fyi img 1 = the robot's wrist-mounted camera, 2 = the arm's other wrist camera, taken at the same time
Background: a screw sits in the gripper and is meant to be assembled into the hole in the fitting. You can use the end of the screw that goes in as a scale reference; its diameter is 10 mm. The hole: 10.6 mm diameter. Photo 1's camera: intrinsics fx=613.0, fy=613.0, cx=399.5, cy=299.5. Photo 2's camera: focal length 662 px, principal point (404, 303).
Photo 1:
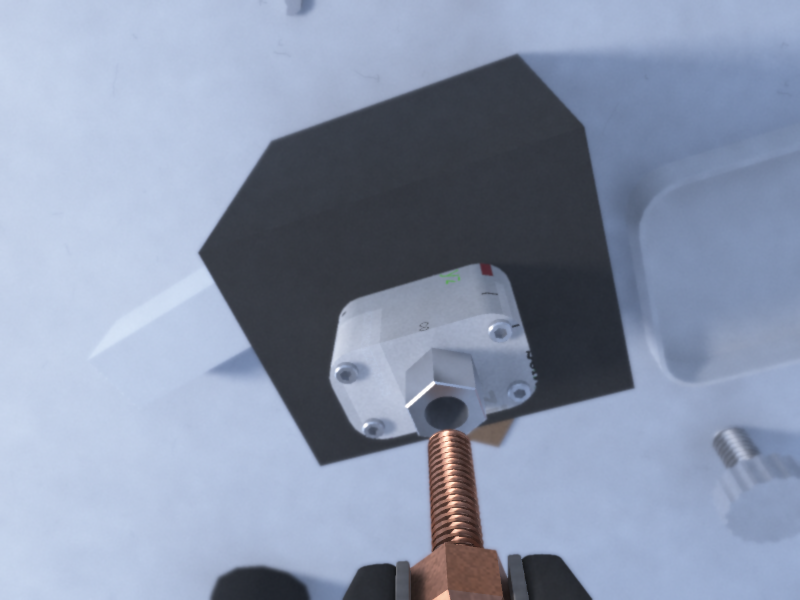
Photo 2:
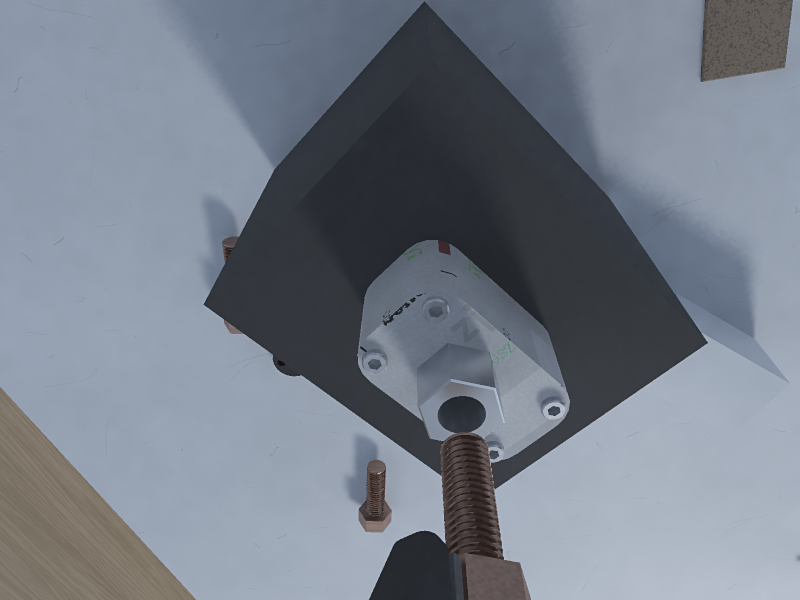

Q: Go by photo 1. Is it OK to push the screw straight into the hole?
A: Yes. It's lined up and straight, so push it straight in.
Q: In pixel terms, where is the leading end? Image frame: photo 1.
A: (449, 444)
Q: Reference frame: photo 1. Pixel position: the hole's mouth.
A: (446, 413)
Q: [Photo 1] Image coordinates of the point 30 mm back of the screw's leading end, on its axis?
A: (459, 563)
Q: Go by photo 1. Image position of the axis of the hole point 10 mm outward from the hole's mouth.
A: (449, 443)
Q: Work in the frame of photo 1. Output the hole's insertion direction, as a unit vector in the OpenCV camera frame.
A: [0.01, -0.51, 0.86]
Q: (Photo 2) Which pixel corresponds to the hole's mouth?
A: (461, 415)
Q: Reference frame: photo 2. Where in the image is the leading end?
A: (464, 448)
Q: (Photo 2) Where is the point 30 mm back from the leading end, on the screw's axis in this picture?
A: (476, 577)
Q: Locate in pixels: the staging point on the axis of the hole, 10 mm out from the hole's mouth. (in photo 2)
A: (464, 447)
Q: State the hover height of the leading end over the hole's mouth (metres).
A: 0.0104 m
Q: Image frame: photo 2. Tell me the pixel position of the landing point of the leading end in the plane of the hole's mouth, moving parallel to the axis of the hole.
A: (461, 415)
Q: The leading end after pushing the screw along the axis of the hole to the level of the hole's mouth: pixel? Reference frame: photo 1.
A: (446, 413)
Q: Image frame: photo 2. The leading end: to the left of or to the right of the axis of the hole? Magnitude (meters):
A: left, 0.0001 m
